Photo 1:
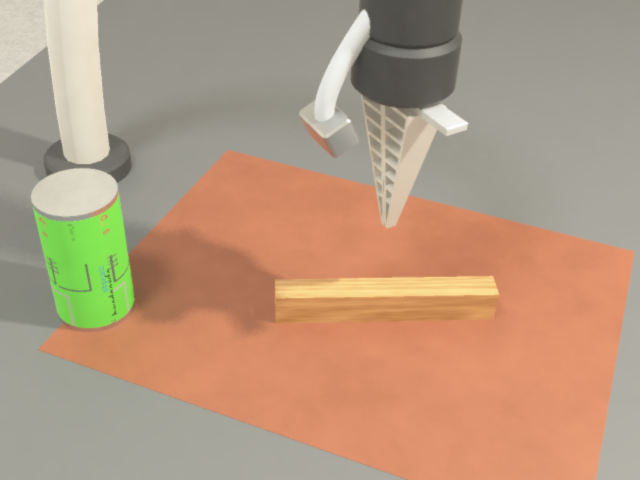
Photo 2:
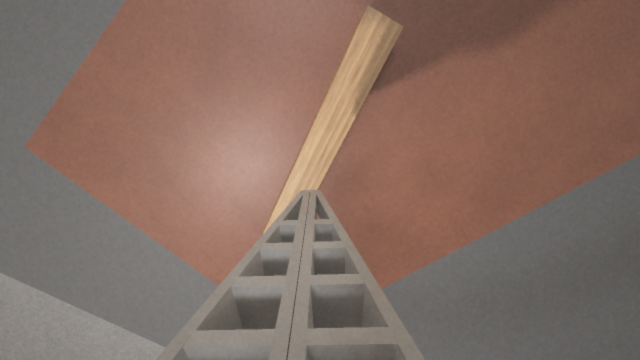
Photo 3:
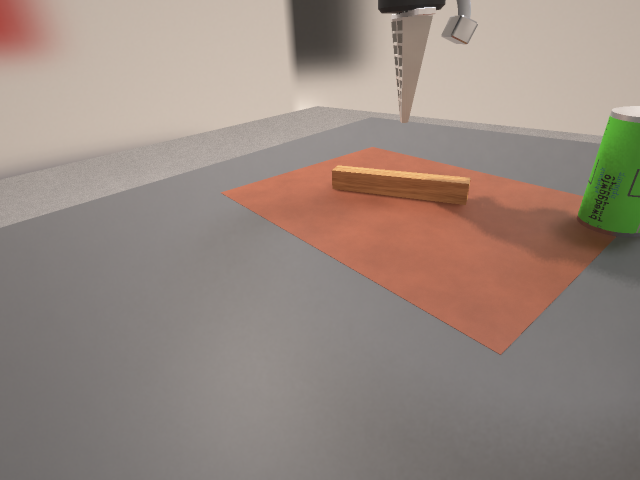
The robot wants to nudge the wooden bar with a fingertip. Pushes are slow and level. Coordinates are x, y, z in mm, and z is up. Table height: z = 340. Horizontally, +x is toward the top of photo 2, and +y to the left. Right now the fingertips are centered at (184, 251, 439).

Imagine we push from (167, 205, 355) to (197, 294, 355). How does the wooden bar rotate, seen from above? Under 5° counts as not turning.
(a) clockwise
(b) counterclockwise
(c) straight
b
